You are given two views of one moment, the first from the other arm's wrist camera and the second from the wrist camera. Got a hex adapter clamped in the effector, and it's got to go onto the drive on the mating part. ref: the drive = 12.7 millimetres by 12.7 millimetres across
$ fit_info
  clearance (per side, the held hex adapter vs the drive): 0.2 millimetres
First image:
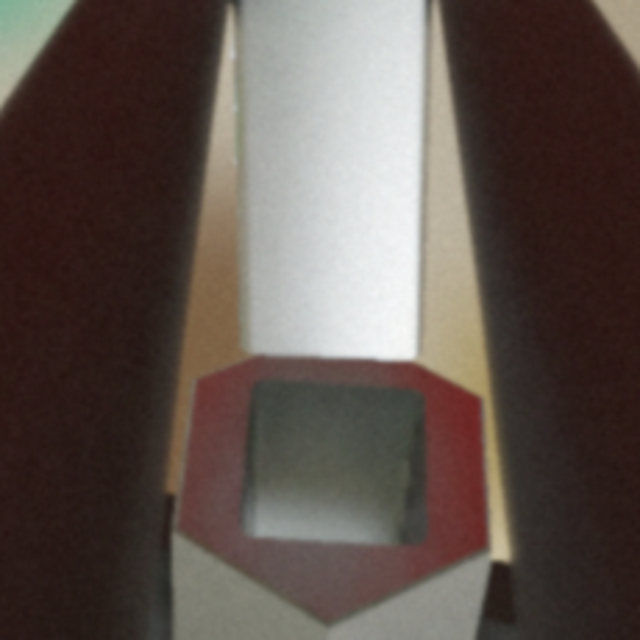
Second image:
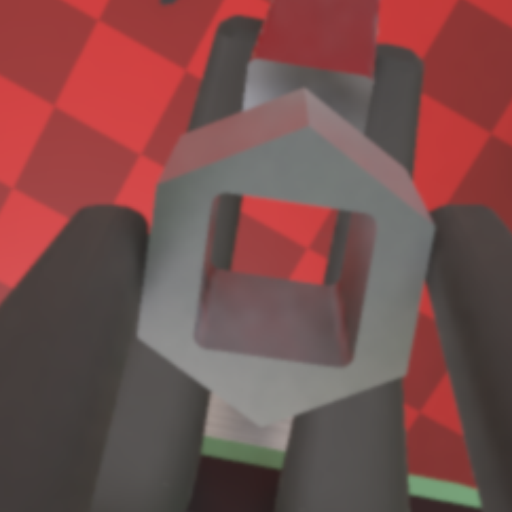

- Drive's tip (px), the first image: (334, 301)
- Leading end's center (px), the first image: (335, 458)
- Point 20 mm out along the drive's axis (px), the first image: (334, 517)
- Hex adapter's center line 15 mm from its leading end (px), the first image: (325, 574)
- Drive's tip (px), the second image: (303, 125)
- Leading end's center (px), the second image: (284, 214)
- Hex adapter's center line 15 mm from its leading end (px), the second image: (284, 255)
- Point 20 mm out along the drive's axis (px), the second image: (284, 214)
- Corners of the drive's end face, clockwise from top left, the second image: (248, 57), (374, 77), (354, 189), (235, 170)
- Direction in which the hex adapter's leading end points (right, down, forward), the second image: [-0.01, -0.29, 0.96]
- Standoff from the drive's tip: 9 mm
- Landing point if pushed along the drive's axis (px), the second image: (292, 173)
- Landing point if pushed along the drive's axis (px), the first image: (336, 349)
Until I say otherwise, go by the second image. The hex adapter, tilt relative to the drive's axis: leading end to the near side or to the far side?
Far side
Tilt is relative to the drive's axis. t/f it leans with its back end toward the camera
true
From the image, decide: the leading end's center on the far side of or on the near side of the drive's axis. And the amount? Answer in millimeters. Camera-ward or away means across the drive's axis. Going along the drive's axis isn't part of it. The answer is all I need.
6 mm to the far side
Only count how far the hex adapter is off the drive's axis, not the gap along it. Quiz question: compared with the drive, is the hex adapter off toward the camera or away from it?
Away from it
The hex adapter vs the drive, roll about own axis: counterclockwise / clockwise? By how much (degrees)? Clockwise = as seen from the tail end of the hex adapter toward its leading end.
0.7° clockwise
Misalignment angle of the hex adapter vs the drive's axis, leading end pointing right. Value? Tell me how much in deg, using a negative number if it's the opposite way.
-2.8
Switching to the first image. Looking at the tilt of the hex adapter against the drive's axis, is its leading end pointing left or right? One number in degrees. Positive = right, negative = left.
3.1
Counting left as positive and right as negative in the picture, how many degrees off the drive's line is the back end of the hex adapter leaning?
3.1°
